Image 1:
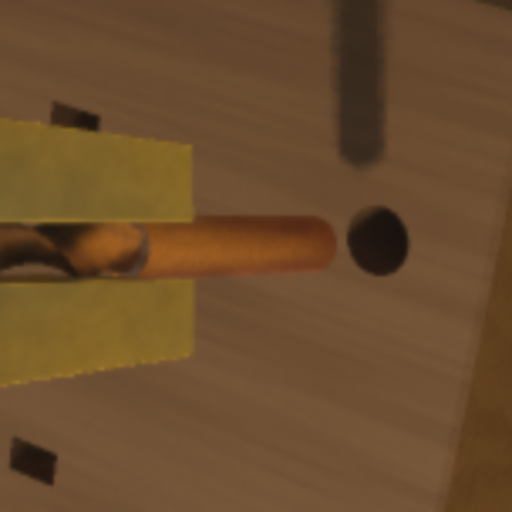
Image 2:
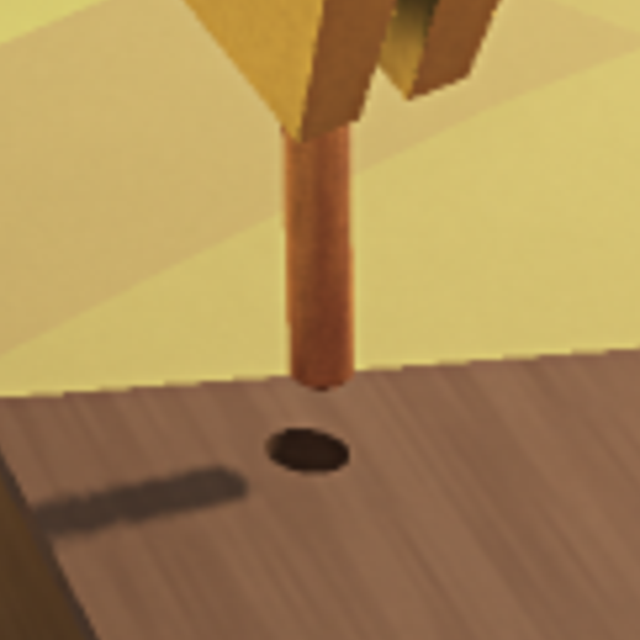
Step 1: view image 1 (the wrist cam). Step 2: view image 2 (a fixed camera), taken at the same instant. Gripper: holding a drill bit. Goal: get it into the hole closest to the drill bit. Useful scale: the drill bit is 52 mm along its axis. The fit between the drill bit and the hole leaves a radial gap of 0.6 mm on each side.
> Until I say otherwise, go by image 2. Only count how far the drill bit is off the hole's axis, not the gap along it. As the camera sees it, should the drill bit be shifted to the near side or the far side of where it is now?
the far side
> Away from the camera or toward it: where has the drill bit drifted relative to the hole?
Toward it
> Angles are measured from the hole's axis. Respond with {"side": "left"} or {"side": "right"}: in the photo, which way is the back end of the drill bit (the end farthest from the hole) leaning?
{"side": "left"}
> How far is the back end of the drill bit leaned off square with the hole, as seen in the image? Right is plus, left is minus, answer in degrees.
-7°
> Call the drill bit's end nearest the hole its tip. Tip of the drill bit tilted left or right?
Right
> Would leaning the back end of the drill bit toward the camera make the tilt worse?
Yes
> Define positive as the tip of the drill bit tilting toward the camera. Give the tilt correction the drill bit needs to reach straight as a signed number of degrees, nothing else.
5
